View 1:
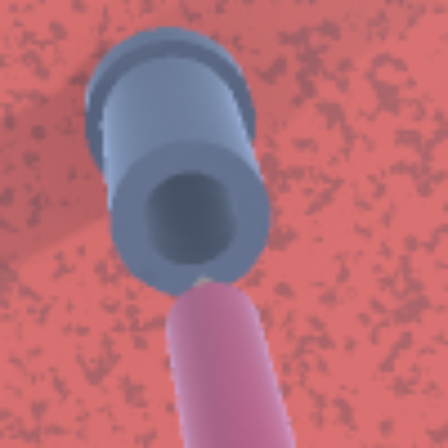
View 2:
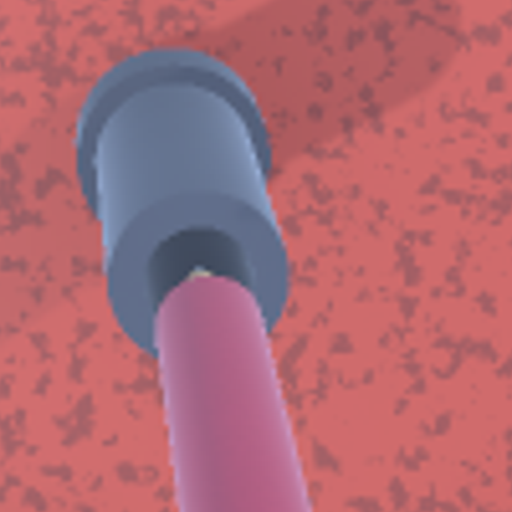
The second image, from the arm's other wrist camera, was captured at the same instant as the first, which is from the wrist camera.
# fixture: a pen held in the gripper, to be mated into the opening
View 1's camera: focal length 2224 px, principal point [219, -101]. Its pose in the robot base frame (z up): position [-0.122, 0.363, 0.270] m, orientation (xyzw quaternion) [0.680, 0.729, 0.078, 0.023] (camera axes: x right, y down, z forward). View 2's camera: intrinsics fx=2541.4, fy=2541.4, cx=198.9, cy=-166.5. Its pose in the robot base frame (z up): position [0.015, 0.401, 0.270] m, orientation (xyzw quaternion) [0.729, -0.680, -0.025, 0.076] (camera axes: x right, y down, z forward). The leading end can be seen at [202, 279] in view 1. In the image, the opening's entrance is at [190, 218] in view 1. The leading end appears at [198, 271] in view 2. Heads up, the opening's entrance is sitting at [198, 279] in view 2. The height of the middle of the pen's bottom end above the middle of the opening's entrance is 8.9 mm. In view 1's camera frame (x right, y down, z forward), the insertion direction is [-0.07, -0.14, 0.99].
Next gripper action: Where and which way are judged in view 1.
Shift the pen 4 mm nearer to the camera. Then push it straight in.
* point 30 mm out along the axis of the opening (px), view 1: [210, 314]
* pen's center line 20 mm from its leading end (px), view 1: [217, 348]
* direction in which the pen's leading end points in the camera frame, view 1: [-0.08, -0.14, 0.99]
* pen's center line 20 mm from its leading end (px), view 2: [213, 351]
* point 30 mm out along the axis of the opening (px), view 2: [224, 400]
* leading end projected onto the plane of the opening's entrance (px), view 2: [192, 241]
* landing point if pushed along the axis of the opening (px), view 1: [196, 253]
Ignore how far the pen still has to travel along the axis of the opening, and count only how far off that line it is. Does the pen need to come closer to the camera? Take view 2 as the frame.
No.
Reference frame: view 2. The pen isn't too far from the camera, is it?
No, it isn't.
